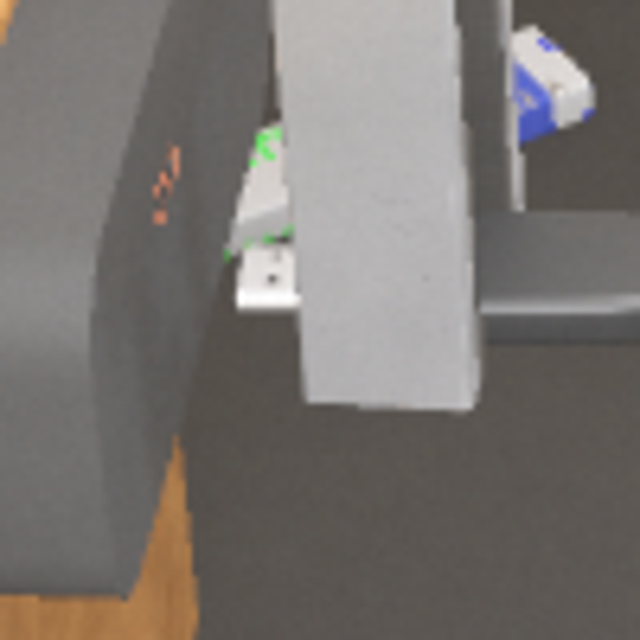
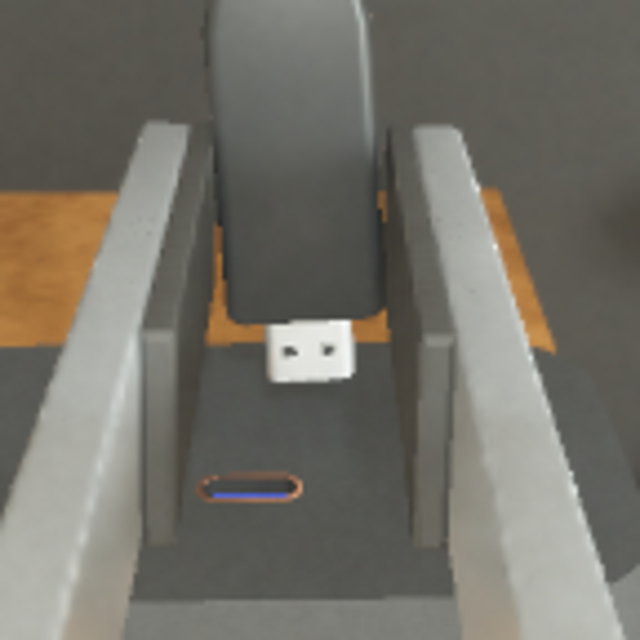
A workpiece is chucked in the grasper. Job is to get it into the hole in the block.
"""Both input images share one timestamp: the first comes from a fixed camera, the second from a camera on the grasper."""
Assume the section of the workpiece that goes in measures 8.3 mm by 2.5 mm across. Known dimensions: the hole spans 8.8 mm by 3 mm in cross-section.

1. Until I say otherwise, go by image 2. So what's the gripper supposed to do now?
Tilt the workpiece's rear end 3° to the right, pivoting on its leading end. Move the workpiece 6.0 mm to the left and 6.3 mm nearer to the camera. Then slide it straight in.
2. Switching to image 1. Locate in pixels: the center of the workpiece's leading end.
[240, 278]
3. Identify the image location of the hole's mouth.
[165, 182]
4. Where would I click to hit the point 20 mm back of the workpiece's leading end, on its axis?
[453, 278]
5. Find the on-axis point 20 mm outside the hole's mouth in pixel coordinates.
[377, 190]
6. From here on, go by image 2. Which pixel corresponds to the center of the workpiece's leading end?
[311, 375]
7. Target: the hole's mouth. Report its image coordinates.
[249, 488]
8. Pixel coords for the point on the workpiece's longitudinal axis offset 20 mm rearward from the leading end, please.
[297, 180]
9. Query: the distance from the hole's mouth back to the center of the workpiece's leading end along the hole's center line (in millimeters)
7.6
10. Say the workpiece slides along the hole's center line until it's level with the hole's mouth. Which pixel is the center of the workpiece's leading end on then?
[311, 445]
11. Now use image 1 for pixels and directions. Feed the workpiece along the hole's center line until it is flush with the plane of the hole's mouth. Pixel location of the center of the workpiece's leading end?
[160, 275]
